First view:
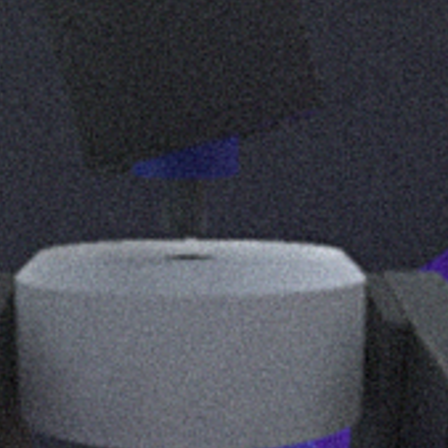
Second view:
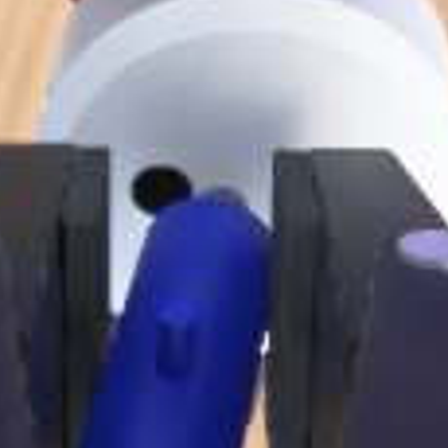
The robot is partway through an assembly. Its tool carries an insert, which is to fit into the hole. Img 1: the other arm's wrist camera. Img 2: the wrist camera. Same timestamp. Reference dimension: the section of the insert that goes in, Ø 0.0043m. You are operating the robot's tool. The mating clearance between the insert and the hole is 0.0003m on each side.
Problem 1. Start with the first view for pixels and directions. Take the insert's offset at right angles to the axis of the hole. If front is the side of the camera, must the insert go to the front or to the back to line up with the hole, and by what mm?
To the front, 4.8 mm.
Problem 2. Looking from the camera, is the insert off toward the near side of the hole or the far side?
Far side
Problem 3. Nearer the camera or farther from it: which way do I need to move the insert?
Nearer the camera.
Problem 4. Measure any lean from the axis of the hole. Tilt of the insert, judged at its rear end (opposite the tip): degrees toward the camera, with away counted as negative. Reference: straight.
6°
